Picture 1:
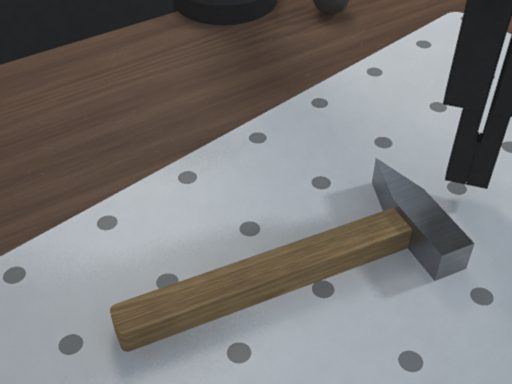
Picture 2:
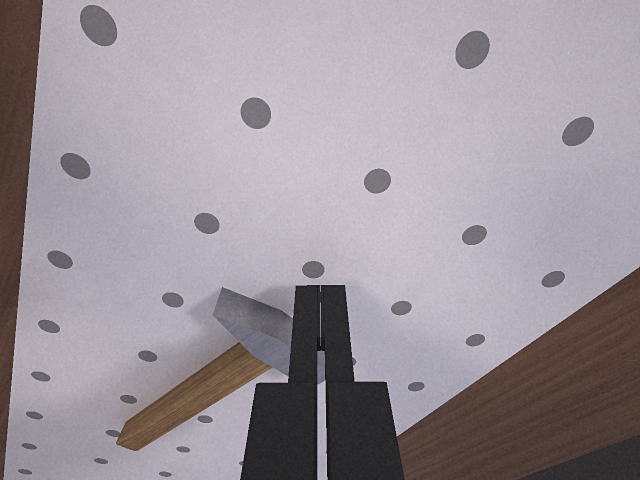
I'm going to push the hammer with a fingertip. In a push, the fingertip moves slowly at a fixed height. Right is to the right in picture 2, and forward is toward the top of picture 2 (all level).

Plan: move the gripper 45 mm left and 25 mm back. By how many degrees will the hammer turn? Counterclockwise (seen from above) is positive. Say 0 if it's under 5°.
25

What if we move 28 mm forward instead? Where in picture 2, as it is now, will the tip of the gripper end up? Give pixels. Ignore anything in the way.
(320, 247)

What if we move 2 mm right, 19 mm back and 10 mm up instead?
(324, 333)
